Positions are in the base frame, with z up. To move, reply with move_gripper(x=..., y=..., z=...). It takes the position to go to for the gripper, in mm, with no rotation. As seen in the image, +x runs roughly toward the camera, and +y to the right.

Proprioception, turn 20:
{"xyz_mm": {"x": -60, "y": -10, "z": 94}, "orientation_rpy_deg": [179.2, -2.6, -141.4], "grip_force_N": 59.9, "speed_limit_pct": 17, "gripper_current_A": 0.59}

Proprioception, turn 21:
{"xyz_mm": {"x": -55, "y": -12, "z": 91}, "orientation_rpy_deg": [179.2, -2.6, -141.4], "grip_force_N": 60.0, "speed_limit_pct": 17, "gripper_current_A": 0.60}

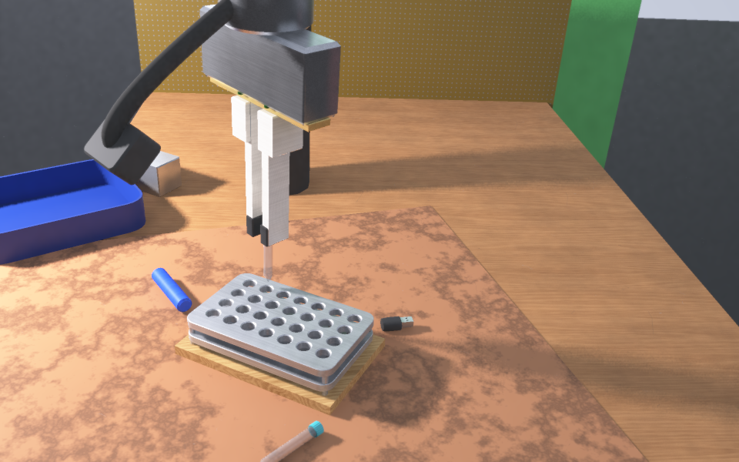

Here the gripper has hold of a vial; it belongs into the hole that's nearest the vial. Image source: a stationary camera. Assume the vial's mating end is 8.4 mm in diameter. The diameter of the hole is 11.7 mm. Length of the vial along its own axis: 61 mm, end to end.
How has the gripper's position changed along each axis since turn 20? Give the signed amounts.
{"x": 5, "y": -2, "z": -3}

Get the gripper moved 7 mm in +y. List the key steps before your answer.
Now at {"x": -55, "y": -12, "z": 91}
Move by {"x": 0, "y": 7, "z": 0}
x: -55 + 0 = -55
y: -12 + 7 = -5
z: 91 + 0 = 91
Answer: move_gripper(x=-55, y=-5, z=91)
